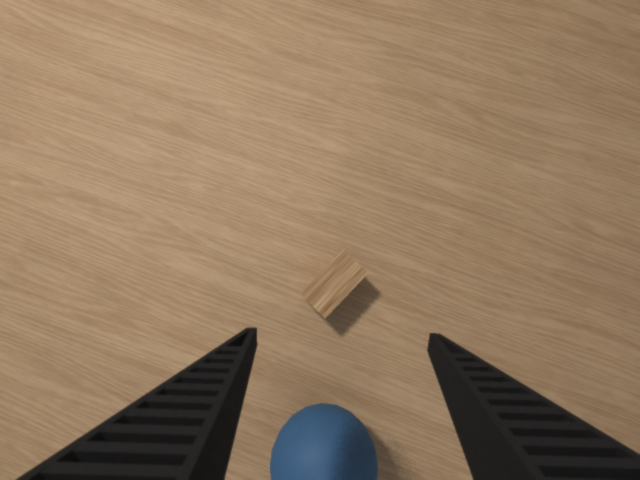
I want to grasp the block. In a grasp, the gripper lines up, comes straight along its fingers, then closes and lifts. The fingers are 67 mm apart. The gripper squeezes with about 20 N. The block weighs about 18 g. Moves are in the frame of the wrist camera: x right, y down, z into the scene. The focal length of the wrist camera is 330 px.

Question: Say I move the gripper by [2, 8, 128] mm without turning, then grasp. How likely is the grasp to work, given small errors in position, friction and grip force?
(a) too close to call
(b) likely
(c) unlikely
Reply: a

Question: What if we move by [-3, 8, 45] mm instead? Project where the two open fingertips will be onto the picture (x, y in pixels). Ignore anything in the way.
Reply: [268, 327] and [395, 331]

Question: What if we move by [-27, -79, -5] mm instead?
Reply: [181, 130] and [360, 135]

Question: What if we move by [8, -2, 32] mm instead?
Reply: [285, 312] and [423, 317]

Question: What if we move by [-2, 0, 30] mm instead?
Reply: [265, 318] and [403, 322]

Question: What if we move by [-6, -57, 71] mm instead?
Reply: [268, 208] and [379, 211]

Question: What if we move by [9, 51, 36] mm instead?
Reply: [288, 417] and [422, 422]
